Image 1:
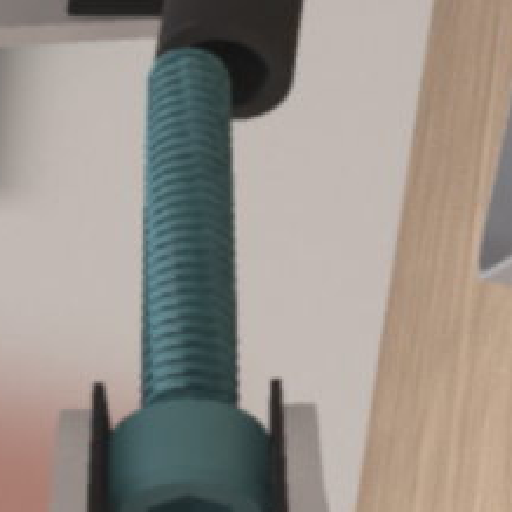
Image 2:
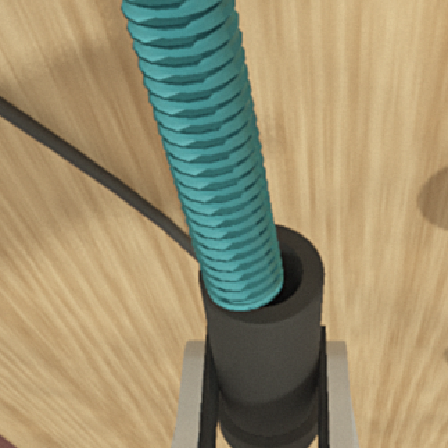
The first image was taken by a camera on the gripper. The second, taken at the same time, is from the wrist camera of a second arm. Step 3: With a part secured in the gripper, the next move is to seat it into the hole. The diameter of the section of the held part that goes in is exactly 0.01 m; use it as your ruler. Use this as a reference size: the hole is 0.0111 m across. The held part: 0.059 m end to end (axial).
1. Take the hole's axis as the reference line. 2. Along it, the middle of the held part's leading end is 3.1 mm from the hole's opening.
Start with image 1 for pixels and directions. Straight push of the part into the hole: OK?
Not yet. Tilt the part's tail end 7° to the left and 8° away from the viewer, pivoting on its tip. Move the part 3.9 mm to the right and 1.3 mm away from the viewer. Then push it straight in.
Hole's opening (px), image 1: (223, 74)
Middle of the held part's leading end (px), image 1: (188, 80)
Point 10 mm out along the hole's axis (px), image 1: (213, 140)
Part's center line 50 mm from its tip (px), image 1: (190, 435)
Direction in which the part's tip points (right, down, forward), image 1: [-0.02, -0.87, 0.50]
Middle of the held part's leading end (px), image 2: (245, 282)
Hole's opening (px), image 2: (261, 271)
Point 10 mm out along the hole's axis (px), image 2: (258, 223)
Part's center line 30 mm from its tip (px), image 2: (192, 60)
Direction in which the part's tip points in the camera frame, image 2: [0.11, 0.54, 0.83]
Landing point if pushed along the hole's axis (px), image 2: (246, 295)
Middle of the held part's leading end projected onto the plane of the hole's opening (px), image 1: (191, 60)
